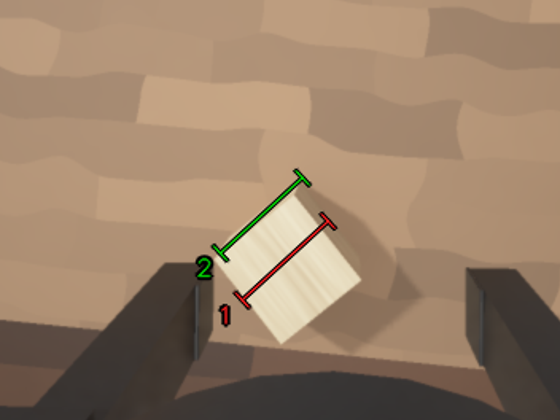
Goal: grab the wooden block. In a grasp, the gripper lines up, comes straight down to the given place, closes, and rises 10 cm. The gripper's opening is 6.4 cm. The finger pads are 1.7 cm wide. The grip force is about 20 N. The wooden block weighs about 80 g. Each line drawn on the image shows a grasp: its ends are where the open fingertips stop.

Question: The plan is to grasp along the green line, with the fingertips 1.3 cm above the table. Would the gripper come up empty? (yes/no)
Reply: no
